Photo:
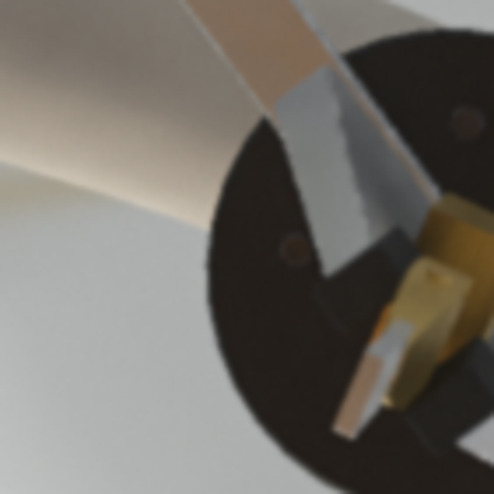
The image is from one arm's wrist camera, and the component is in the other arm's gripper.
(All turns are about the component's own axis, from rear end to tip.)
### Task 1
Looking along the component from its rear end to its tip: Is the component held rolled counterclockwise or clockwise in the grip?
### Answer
clockwise
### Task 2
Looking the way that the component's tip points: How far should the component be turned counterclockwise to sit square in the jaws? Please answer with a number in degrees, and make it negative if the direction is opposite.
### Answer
29
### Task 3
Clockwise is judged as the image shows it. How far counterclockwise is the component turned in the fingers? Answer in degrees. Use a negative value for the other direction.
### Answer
29
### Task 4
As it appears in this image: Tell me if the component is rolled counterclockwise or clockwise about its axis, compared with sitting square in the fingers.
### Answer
counterclockwise
